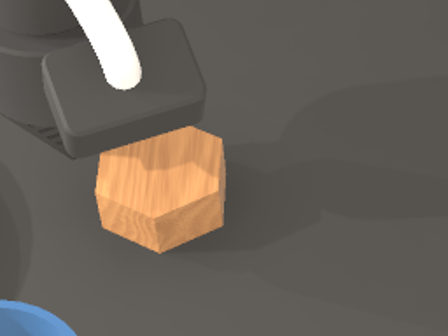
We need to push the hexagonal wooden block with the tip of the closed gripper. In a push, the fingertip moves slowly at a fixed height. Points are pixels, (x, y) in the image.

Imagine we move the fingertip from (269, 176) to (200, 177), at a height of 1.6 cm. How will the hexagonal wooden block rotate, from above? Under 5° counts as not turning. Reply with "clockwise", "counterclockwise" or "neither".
neither
